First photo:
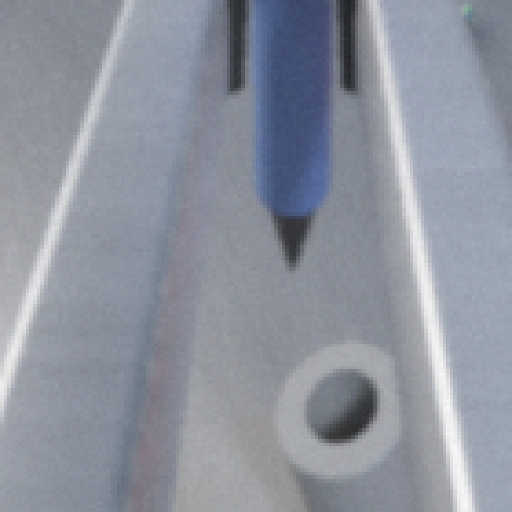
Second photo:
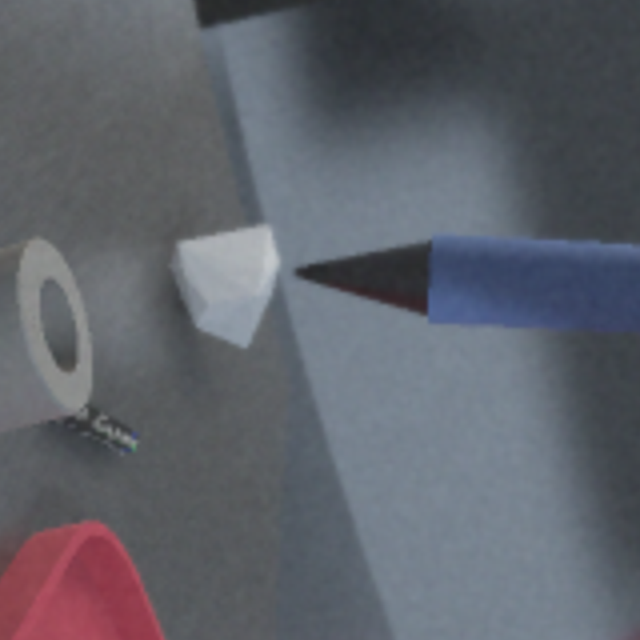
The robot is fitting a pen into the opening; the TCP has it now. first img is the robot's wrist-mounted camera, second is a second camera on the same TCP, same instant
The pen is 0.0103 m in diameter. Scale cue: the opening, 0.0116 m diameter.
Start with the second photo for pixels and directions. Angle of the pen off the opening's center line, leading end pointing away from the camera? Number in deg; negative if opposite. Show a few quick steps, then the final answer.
If it were straight, the pen would be seen about 83° from end-on
It's seen about 81° from end-on
Its tail end leans 83 - 81 = 2° towards the camera, so its leading end points away from the camera
=> 2
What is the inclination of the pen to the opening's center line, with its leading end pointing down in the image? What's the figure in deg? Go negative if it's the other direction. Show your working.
Leading end at (294, 272)
30 mm back along its center line: (552, 284)
If it were straight, that would be at (546, 216)
The difference has a component of 67.6 px down in the image
At about 8.58 px/mm, that's 67.6 / 8.58 = 7.9 mm
Its tail end leans asin(7.9 / 30) = 15° that way, so its leading end points up in the image
=> -15
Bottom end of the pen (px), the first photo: (292, 266)
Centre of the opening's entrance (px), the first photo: (341, 405)
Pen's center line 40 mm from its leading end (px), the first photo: (292, 47)
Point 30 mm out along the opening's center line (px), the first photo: (289, 267)
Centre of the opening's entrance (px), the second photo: (59, 325)
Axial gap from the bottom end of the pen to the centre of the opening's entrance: 29.9 mm
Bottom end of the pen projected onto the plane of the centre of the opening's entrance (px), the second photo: (60, 329)
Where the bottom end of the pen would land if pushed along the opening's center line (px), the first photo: (344, 404)
